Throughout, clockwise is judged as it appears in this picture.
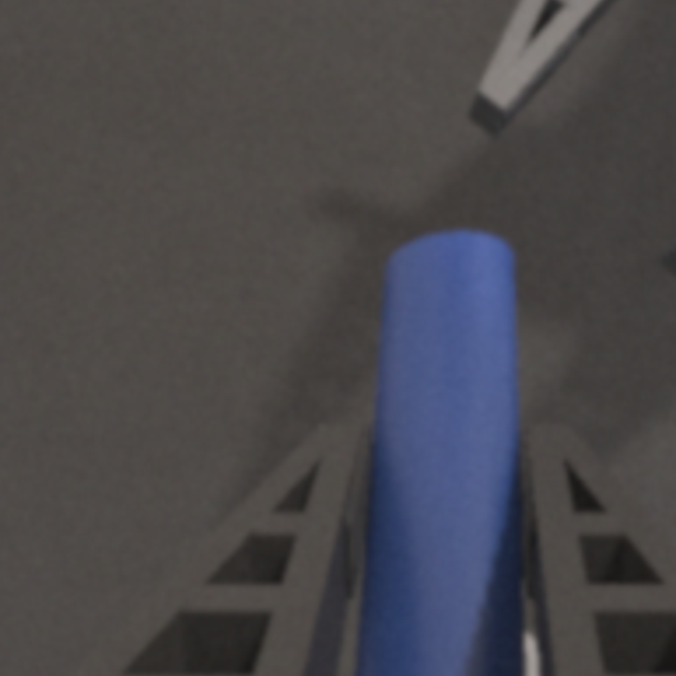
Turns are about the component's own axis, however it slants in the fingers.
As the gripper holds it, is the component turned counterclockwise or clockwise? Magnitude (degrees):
17° counterclockwise
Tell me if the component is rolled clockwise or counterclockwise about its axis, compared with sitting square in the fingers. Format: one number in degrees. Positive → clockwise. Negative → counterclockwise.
-17
